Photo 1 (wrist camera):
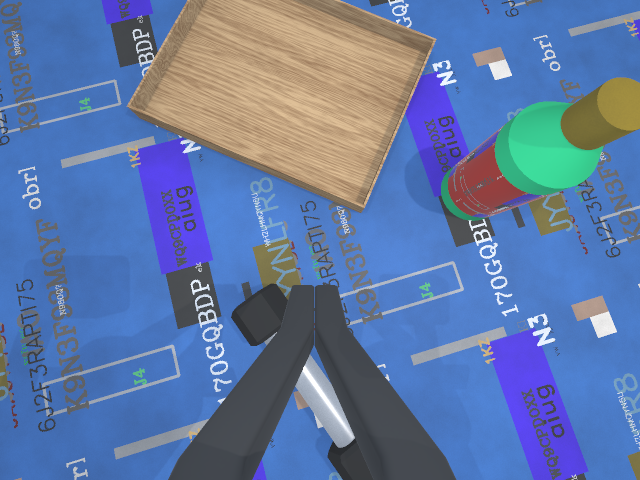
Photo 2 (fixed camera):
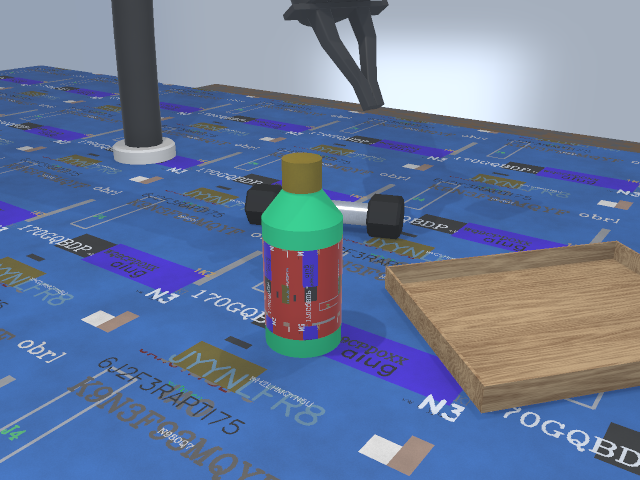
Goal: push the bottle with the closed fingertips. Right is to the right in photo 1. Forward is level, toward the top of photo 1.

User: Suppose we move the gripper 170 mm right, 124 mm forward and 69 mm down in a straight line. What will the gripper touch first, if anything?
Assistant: The bottle
